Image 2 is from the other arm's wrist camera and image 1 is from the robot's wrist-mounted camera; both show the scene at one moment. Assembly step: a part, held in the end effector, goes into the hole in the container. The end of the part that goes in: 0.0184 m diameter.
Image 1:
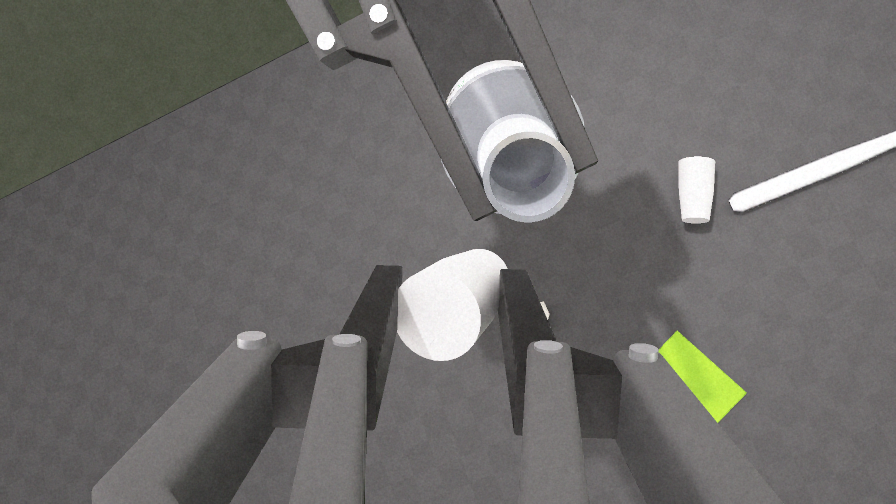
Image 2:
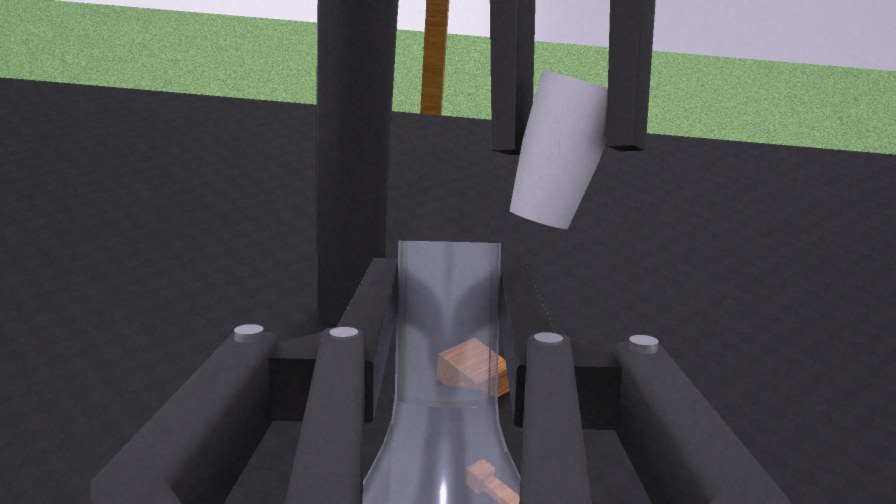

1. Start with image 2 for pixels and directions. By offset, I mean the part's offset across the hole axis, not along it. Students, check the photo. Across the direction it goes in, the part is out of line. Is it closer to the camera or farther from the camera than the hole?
Farther

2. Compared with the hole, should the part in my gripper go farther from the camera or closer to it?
It should go closer to the camera.

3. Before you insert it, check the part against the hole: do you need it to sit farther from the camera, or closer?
Closer

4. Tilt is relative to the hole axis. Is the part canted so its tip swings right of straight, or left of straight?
Left

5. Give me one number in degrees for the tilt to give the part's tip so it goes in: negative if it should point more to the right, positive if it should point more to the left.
-16°

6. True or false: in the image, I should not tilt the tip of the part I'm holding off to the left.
True

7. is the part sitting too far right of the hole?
yes

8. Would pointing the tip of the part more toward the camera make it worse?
No

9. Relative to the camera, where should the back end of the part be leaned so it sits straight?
Away from the camera
